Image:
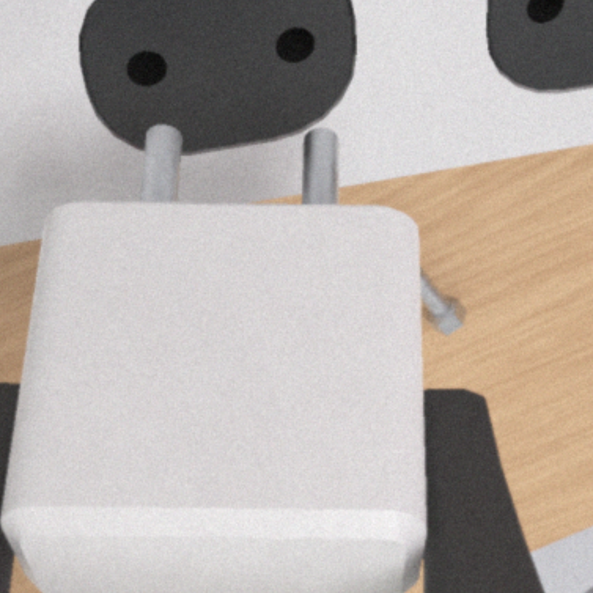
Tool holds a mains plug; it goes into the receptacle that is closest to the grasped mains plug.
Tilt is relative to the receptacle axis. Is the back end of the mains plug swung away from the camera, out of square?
Yes
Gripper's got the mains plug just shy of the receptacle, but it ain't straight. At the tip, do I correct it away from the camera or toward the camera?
Away
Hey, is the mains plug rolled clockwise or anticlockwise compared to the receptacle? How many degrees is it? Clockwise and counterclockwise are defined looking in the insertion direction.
Clockwise, 2°
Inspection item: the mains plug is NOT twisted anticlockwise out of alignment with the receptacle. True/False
True
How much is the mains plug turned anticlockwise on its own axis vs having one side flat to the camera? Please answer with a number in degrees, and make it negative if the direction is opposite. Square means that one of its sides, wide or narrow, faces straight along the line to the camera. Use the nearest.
6
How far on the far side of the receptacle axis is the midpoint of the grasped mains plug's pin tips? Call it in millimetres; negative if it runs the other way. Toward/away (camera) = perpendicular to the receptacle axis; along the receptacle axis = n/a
2.4
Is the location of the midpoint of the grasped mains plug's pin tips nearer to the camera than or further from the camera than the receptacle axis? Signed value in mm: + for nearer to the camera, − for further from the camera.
-2.4
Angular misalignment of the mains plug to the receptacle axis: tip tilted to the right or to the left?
Right
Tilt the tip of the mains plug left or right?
Left
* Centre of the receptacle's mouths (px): (221, 56)
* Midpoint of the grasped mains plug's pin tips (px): (243, 136)
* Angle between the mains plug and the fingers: 0°
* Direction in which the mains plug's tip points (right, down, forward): [0.00, -0.88, 0.47]
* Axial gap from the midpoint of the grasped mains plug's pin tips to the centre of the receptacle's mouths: 13.5 mm
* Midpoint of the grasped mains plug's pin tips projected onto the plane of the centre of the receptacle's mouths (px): (225, 72)
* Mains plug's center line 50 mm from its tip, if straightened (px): (329, 441)
